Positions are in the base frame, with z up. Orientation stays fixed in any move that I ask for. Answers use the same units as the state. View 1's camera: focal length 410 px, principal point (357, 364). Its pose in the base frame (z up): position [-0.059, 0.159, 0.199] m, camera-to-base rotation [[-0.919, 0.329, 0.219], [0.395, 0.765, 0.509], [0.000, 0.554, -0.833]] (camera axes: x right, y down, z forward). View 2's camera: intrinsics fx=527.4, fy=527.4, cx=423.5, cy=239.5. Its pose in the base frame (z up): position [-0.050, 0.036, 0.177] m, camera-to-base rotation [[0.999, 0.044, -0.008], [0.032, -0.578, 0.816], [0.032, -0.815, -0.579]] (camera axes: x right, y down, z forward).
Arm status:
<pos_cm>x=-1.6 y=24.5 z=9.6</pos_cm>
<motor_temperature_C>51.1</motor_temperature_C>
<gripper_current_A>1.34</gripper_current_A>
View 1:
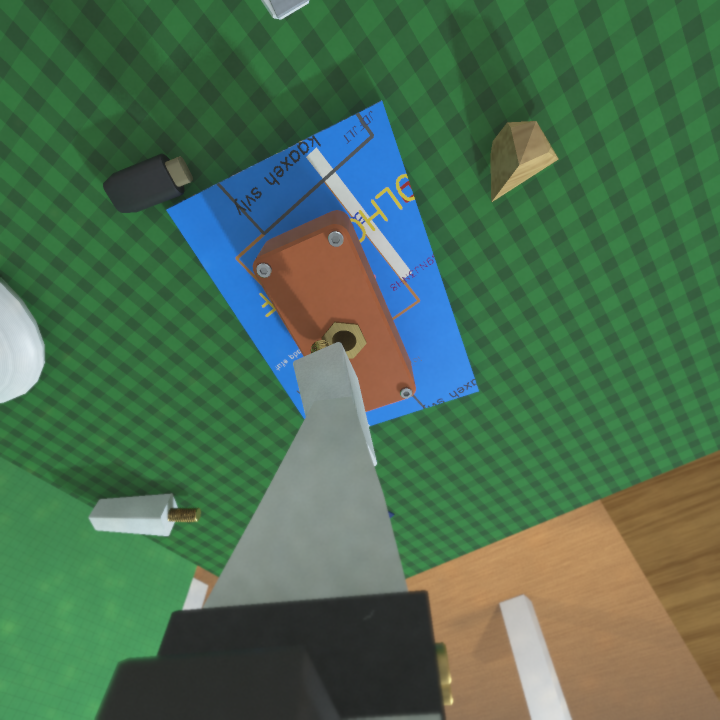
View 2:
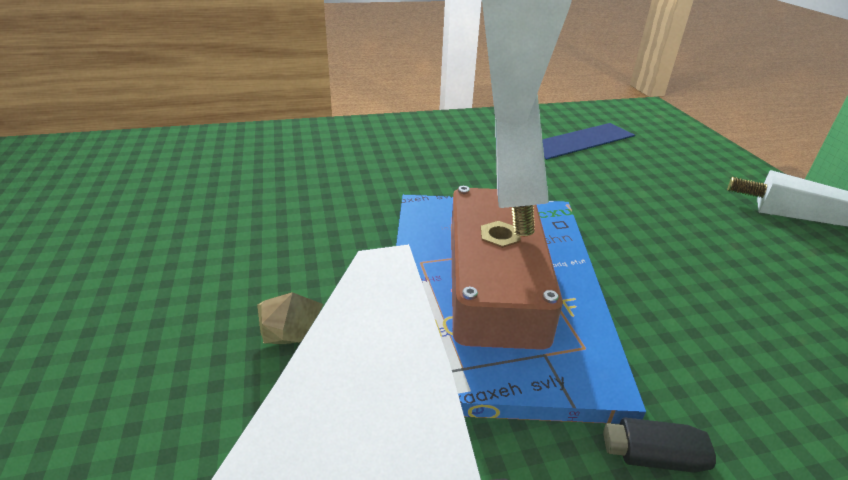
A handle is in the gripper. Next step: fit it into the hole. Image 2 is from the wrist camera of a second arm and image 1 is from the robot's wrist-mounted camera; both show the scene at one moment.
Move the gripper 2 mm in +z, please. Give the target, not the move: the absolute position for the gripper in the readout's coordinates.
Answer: x=-1.6 y=24.5 z=9.8
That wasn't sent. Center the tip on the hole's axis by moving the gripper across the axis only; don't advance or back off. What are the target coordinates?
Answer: x=-2.7 y=24.7 z=9.6
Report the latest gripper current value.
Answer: 1.34 A
